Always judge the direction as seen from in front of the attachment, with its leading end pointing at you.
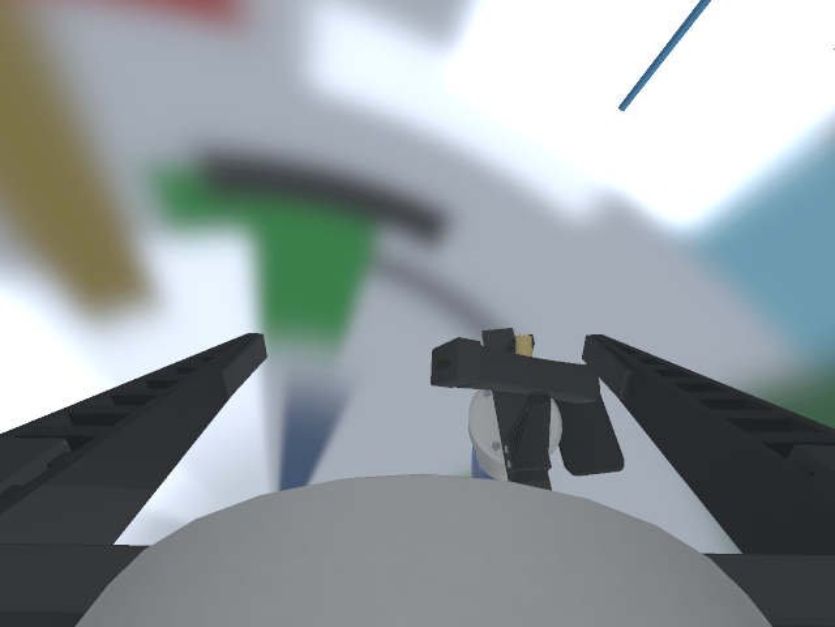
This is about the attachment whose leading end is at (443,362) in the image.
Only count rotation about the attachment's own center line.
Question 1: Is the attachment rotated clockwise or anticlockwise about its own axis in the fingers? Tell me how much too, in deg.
15.6° clockwise
